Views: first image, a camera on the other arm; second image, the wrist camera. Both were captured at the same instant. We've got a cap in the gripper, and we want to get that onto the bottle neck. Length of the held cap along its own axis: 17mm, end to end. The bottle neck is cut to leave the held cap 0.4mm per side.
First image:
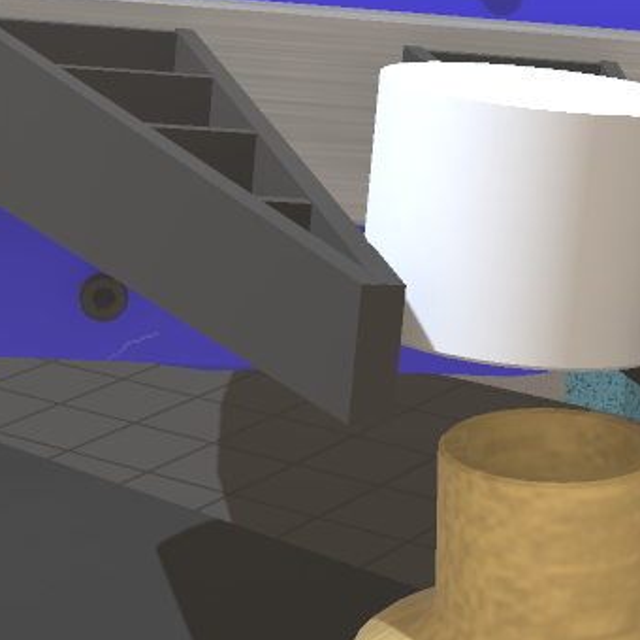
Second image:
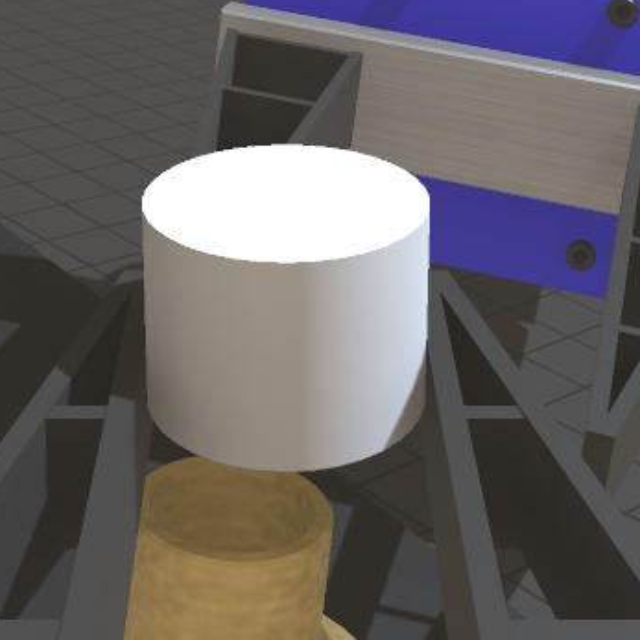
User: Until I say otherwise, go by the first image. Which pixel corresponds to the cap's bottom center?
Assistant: (514, 331)
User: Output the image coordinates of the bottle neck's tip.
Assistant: (551, 443)
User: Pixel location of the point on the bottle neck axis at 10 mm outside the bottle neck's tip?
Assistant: (556, 306)
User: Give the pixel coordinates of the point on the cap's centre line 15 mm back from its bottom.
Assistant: (539, 112)
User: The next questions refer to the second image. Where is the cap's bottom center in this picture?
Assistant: (285, 396)
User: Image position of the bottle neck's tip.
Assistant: (232, 505)
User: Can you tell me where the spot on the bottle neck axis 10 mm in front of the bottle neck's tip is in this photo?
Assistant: (244, 388)
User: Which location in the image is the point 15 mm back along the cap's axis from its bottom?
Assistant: (285, 219)
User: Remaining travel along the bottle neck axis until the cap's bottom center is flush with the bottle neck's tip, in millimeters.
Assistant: 8.9 mm
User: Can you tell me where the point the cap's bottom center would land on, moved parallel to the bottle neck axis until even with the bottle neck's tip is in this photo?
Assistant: (275, 498)
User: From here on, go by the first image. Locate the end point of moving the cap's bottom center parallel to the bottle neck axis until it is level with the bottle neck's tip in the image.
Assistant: (511, 454)
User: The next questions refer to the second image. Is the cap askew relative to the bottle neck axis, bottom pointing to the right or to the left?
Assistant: right
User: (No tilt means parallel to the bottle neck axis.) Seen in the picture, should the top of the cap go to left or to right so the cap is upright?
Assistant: right
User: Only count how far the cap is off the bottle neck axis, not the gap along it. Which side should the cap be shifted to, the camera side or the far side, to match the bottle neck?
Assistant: The camera side, 1.6 mm.
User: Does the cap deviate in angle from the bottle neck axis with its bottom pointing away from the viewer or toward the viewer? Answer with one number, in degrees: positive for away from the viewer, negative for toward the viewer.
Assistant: 3
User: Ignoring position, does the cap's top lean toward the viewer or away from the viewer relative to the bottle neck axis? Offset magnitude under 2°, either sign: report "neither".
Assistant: toward
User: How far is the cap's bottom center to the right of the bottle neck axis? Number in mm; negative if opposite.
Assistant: 3.3
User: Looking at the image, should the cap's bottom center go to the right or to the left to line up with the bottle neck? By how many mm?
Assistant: left, 3.3 mm
